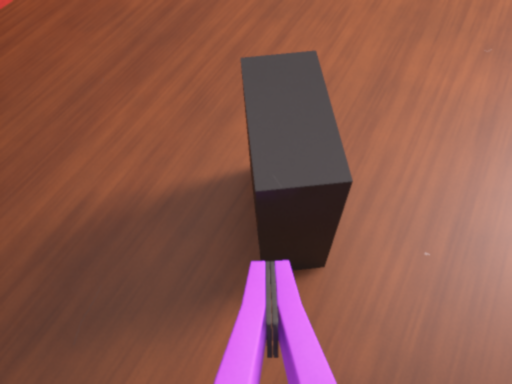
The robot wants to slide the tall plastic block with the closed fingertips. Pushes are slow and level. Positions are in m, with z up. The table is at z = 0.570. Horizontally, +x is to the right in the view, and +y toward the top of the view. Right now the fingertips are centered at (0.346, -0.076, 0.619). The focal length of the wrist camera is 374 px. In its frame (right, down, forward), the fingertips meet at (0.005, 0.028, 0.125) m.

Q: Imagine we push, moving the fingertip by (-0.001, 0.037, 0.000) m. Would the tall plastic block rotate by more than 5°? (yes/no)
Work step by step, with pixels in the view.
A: The push goes from (270, 276) to (265, 182).
In the view, it goes mostly up.
The center of mass is at (286, 172). Projected to the push's height, it's at (287, 155).
The push's line passes left of the center of mass.
Pushing up, left of the center of mass, turns it clockwise.
Answer: yes

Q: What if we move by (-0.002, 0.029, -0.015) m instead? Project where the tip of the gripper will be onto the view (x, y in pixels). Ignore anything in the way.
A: (263, 221)

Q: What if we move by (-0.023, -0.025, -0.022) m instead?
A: (206, 367)

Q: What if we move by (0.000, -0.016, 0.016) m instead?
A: (270, 311)
